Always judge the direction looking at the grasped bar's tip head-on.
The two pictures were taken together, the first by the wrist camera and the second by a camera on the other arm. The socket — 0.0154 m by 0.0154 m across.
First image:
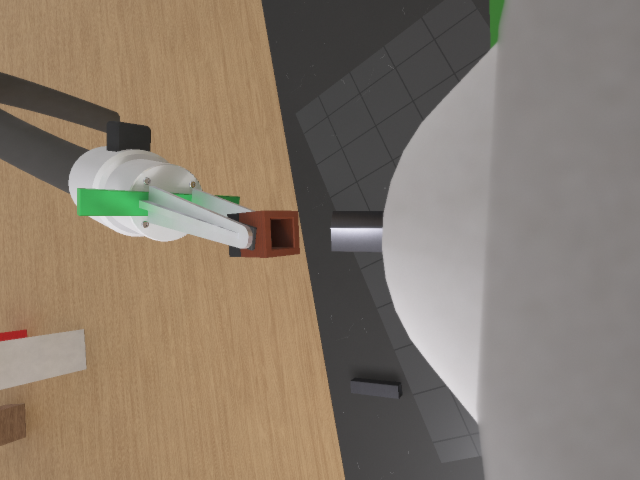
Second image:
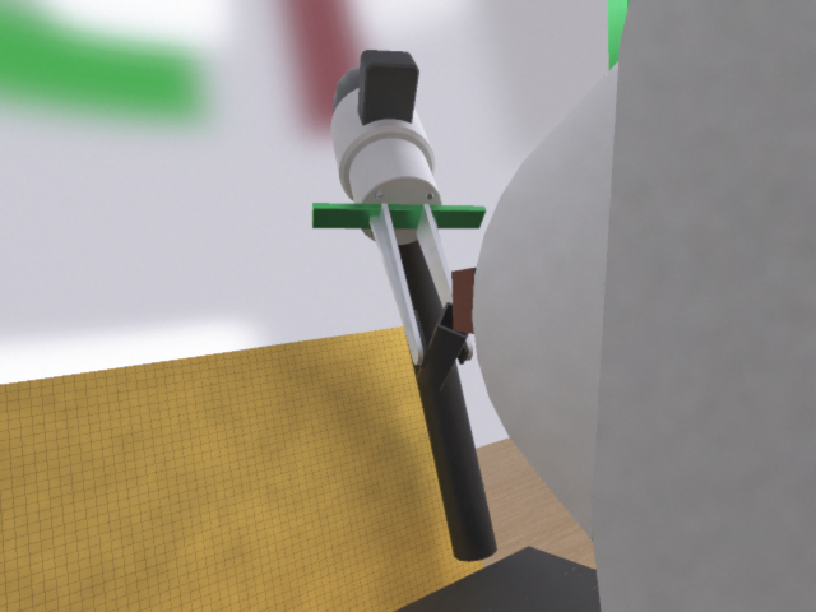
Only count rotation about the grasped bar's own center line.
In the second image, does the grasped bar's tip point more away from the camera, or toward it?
toward
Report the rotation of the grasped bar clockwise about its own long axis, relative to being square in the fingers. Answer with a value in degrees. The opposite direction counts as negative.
33
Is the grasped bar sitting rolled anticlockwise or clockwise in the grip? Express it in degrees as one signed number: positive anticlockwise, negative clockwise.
-33
